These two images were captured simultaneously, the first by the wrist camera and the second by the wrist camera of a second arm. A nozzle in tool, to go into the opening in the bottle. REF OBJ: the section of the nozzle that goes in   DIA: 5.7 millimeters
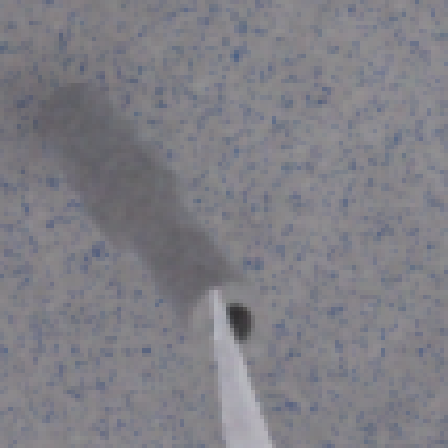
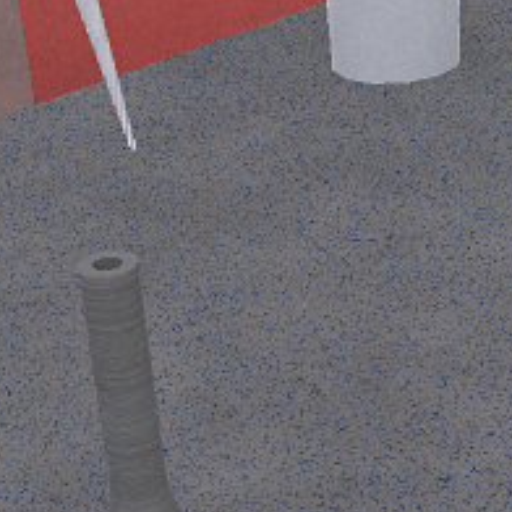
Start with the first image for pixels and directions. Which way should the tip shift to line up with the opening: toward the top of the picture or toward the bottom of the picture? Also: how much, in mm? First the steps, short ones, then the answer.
Tip at (214, 293), opening at (232, 324)
Gap along the axis ≈ 19.2 mm
Pushed straight in, it lands at (182, 252)
Its miss has a component of 75.8 px toward the top of the picture
Scale that way ≈ 6.89 px/mm
Offset = 75.8 / 6.89 = 11.0 mm
Answer: 11.0 mm down

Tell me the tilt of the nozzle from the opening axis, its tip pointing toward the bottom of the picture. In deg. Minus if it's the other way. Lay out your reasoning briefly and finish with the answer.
Tip at (214, 293)
30 mm back along its center line: (239, 408)
If it were straight, that would be at (276, 373)
The difference has a component of 33.3 px toward the bottom of the picture
At about 8.39 px/mm, that's 33.3 / 8.39 = 4.0 mm
Its back end leans asin(4.0 / 30) = 8° that way, so its tip points toward the top of the picture
Answer: -8

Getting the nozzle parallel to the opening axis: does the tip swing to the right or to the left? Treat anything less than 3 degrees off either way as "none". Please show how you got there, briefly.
Tip at (214, 293)
30 mm back along its center line: (239, 408)
If it were straight, that would be at (276, 373)
The difference has a component of 35.4 px to the left
At about 8.8 px/mm, that's 35.4 / 8.8 = 4.0 mm
Its back end leans asin(4.0 / 30) = 8° that way, so its tip points to the right
Answer: left
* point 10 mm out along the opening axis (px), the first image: (249, 347)
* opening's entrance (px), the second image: (107, 263)
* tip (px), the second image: (133, 149)
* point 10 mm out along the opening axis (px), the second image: (100, 217)
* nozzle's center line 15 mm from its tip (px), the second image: (111, 79)
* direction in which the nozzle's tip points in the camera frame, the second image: [0.29, 0.90, 0.32]
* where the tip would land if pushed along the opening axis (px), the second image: (145, 237)
